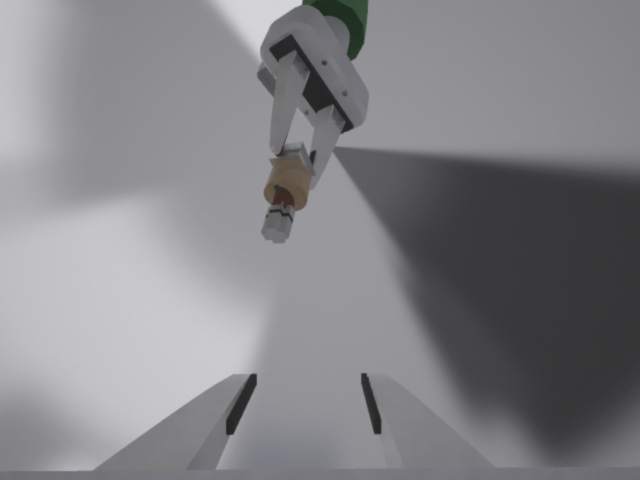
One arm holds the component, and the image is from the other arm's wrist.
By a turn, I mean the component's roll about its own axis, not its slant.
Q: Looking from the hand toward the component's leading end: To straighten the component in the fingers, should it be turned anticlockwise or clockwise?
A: Clockwise
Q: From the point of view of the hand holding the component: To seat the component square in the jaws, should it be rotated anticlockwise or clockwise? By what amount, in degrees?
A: Clockwise, 18°
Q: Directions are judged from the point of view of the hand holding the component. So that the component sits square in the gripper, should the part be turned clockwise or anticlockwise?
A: Clockwise
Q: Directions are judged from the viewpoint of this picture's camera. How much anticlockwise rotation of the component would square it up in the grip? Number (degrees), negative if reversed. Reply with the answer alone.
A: 18
